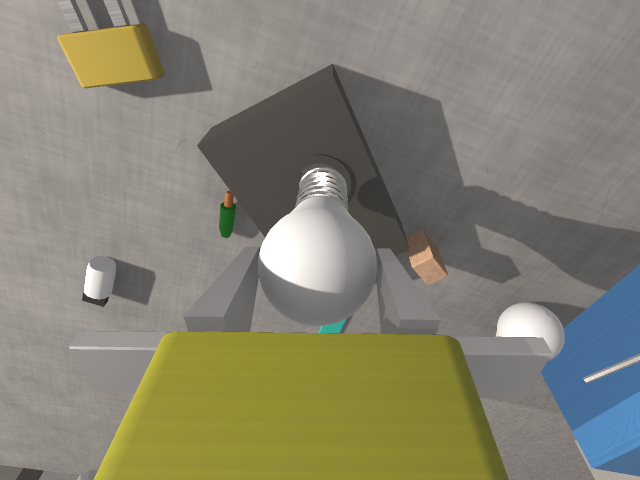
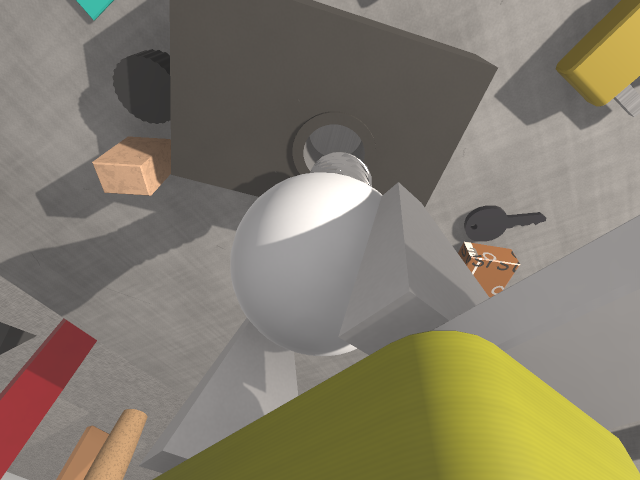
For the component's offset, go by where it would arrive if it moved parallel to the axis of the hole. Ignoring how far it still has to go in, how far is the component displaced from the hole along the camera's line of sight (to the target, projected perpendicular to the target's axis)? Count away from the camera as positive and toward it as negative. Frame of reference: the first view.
-6 mm
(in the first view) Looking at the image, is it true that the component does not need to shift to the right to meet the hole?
Yes
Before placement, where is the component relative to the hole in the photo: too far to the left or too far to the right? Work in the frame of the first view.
It's too far to the right.
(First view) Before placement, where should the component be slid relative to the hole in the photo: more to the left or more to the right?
It should be slid more to the left.
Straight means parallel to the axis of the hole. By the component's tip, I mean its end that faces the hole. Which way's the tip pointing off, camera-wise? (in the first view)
Toward the camera.
